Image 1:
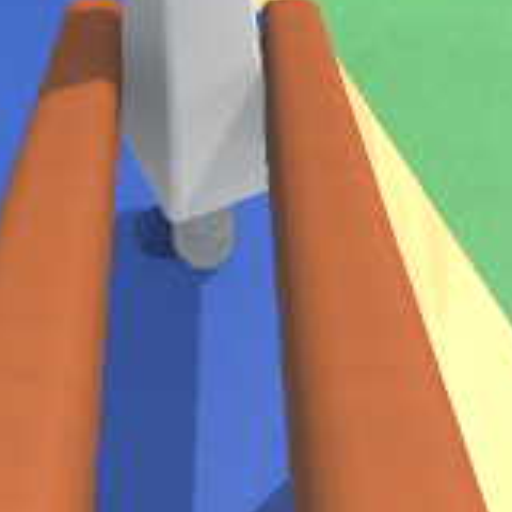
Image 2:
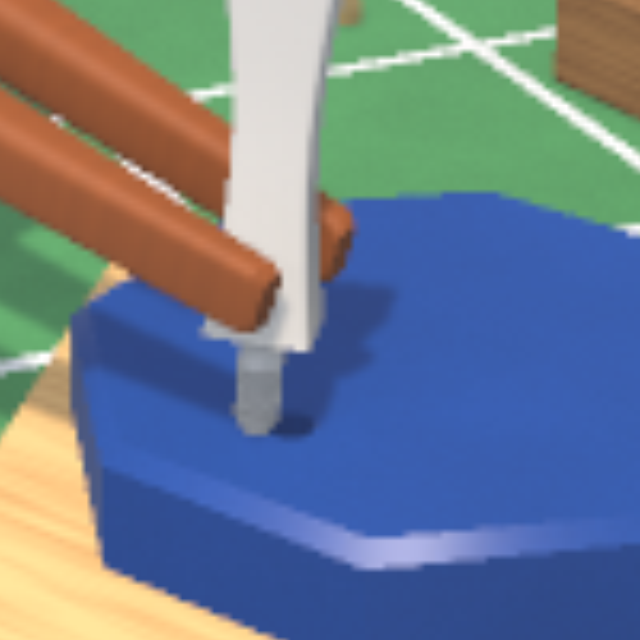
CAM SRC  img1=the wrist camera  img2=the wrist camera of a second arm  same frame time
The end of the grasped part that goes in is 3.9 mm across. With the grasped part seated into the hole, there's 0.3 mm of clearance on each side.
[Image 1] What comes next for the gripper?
Tilt the grasped part's top 2.6° to the right, pivoting on its lower end. Move the grasped part 2.5 mm to the left and 1.9 mm further from the camera. Then guide it straight in.
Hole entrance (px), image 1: (166, 231)
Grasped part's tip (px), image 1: (204, 253)
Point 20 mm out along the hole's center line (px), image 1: (162, 18)
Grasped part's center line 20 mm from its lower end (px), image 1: (190, 31)
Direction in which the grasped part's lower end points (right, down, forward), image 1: [0.05, 0.77, 0.64]
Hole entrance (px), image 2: (290, 425)
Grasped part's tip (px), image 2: (255, 428)
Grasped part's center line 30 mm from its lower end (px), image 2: (278, 108)
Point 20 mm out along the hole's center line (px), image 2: (293, 217)
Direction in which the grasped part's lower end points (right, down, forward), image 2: [-0.07, 0.93, 0.37]
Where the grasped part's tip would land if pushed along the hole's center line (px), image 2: (255, 431)
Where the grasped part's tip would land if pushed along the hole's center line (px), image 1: (204, 256)
